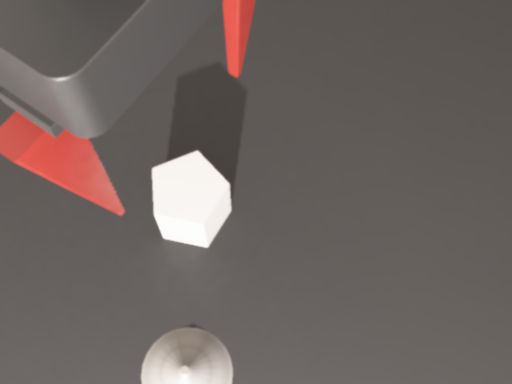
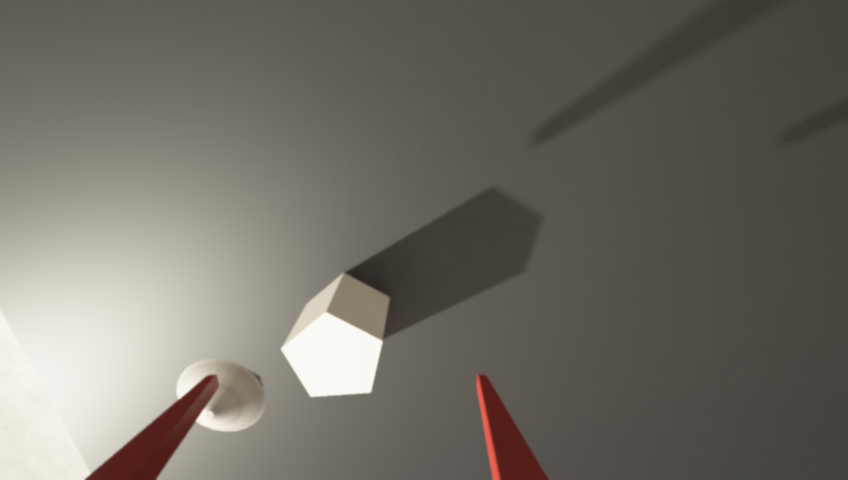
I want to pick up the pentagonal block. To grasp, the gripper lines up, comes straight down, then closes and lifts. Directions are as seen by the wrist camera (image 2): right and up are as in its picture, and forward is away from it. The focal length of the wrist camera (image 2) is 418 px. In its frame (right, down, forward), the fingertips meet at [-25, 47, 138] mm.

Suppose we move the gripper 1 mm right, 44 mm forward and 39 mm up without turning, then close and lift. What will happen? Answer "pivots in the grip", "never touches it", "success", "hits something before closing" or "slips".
never touches it
